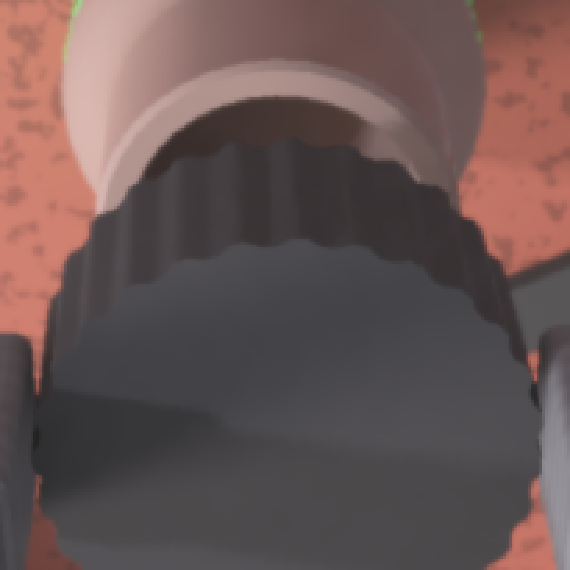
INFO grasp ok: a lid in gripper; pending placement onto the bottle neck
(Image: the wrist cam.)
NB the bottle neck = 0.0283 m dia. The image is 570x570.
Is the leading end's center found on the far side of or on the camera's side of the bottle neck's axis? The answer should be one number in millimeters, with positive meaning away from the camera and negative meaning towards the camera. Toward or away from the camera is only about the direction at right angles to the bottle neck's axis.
+1.4

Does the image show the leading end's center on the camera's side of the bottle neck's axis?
No

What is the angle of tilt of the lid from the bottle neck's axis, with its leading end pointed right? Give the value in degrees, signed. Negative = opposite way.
-1.1
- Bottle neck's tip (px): (278, 233)
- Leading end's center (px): (281, 351)
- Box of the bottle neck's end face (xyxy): [102, 70, 454, 380]
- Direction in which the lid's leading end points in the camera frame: [-0.03, -0.56, 0.83]
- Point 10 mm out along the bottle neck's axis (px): (280, 300)
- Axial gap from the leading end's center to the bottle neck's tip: 14.6 mm
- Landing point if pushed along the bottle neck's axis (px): (278, 249)
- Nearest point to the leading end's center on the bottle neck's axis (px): (281, 334)
